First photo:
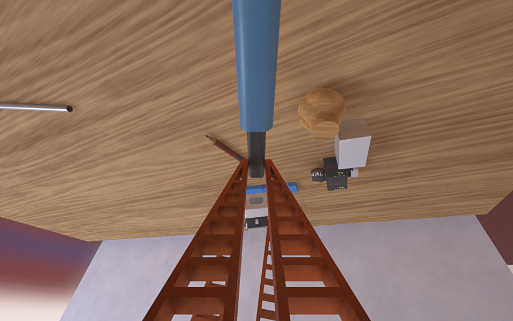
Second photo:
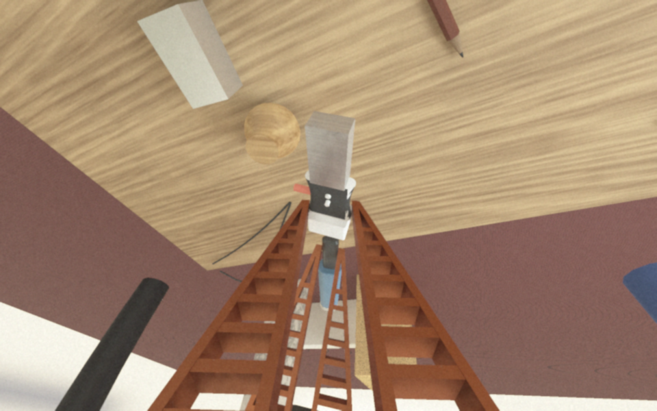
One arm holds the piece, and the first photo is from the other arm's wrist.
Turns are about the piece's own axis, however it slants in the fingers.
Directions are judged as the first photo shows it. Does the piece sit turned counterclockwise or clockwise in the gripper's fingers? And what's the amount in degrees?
16° counterclockwise
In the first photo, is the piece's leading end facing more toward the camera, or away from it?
Toward
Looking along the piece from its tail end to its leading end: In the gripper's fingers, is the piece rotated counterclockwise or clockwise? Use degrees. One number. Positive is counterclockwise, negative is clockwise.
-16
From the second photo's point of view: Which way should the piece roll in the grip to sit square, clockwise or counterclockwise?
Counterclockwise
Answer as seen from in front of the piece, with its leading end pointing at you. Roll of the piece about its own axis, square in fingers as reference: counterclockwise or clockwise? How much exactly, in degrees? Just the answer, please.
16° counterclockwise
